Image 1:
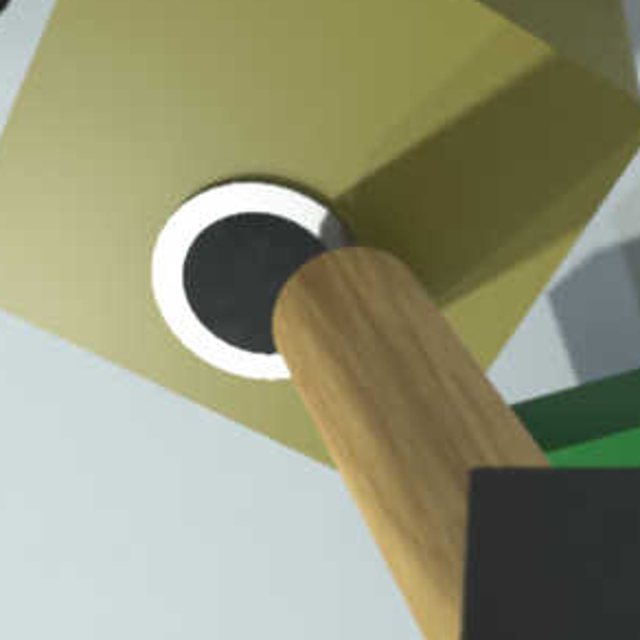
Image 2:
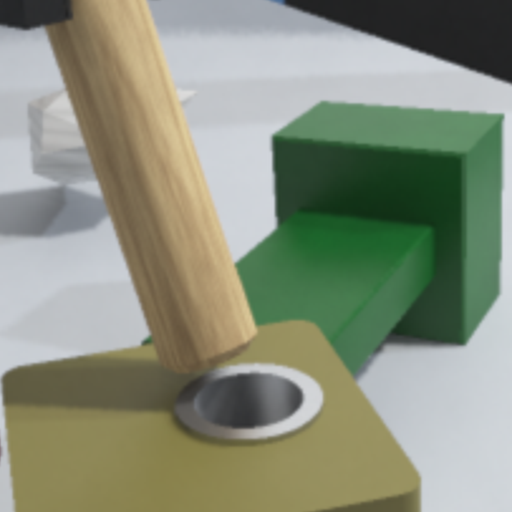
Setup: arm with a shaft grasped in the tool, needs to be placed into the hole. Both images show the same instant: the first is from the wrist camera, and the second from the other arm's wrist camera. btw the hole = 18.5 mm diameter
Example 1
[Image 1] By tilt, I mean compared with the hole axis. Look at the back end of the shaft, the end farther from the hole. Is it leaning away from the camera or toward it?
Toward it

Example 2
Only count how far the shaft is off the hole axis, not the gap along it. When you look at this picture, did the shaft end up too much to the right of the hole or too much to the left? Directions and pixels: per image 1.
right

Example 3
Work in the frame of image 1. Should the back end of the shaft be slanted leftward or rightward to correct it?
It should be slanted leftward.
